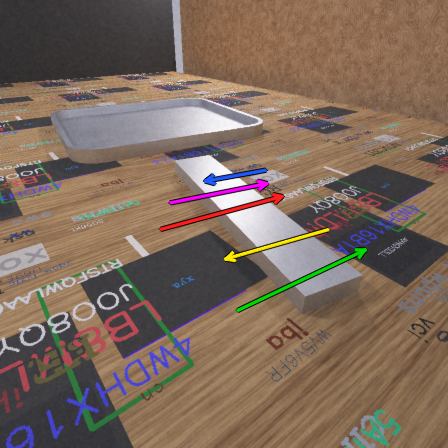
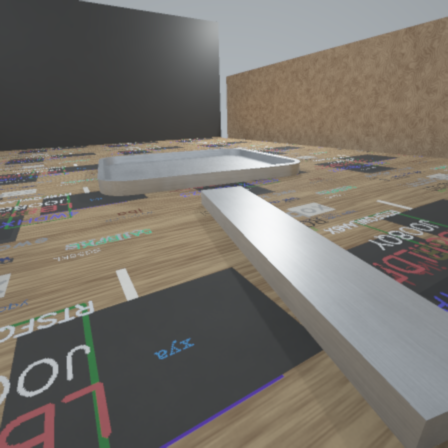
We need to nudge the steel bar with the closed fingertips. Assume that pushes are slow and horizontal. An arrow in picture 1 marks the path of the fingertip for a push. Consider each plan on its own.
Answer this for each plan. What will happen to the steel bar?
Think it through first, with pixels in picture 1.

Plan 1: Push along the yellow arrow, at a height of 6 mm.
Center of mass: (239, 207)
Path: (327, 229) to (225, 258)
Looking along the push, its line passes 54 mm left of the center of mass.
Pushing on the left turns it clockwise.
Answer: It slides, and turns clockwise by about 30° (seen from above).

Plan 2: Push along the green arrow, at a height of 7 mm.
Center of mass: (239, 207)
Path: (238, 310) to (365, 250)
Looking along the push, its line passes 89 mm right of the center of mass.
Pushing on the right turns it counterclockwise.
Answer: It slides, and turns counterclockwise by about 30° (seen from above).
